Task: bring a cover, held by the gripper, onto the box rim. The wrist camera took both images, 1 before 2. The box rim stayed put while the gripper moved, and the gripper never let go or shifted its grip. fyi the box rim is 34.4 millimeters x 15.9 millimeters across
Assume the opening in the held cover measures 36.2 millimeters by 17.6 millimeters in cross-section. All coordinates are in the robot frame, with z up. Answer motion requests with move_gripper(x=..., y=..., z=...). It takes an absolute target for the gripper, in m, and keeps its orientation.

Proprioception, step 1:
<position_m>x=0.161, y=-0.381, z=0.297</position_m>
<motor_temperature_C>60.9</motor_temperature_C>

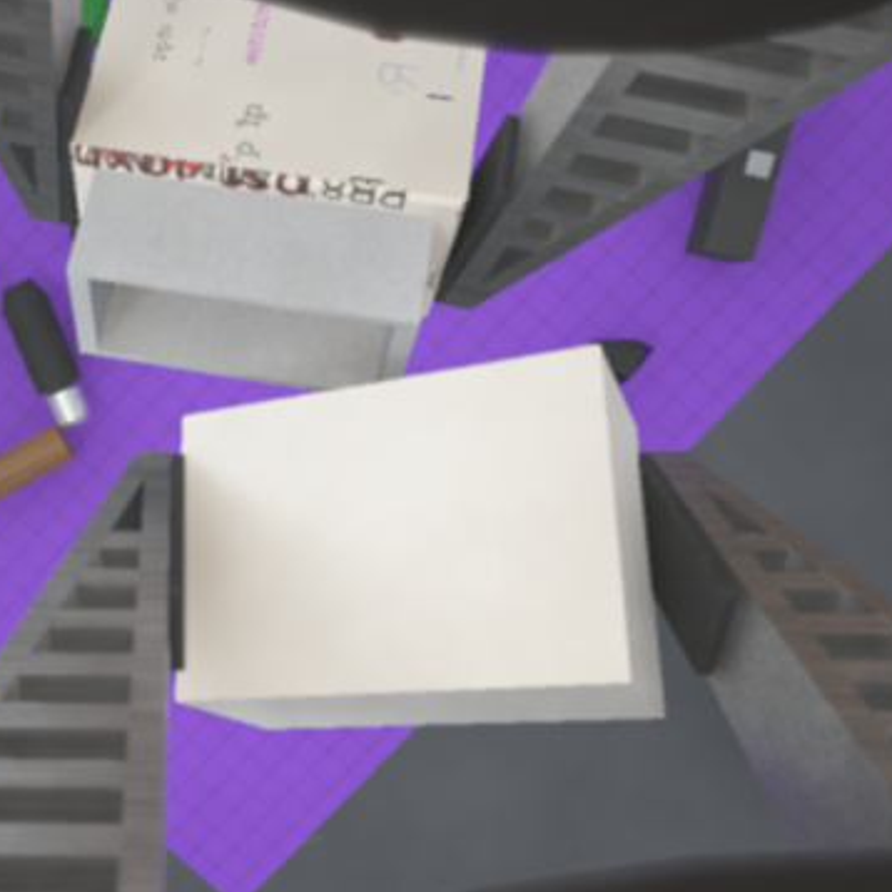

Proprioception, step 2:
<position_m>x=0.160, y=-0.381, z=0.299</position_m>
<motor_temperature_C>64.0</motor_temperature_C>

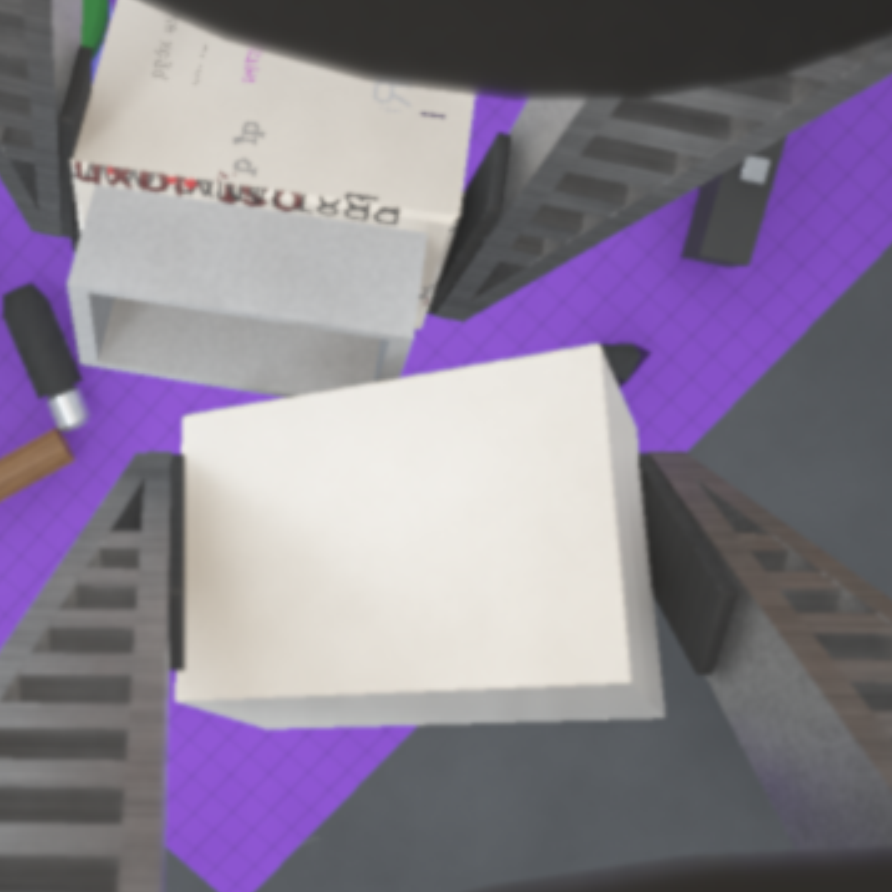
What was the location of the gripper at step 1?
x=0.161, y=-0.381, z=0.297
